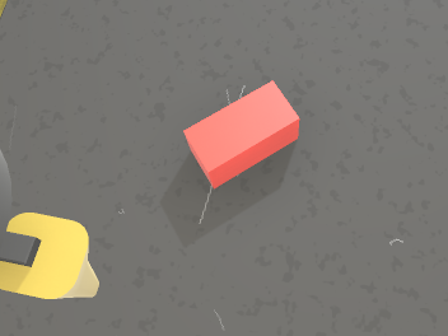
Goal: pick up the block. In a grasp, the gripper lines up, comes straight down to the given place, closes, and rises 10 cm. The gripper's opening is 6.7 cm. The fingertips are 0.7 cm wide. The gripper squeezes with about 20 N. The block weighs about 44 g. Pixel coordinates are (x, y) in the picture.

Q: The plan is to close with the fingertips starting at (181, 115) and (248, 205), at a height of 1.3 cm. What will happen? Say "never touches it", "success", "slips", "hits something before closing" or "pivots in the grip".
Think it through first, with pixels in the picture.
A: Way in: clear.
The fingers overlap it by 1.8 cm from their tips.
Width at the pads: 2.7 cm
Once gripped, the pads press on it head-on.
Weight: about 44 g
Center of mass: (243, 134), 2.1 cm horizontally from the middle of where it's gripped
The pads can hold that.
Answer: success
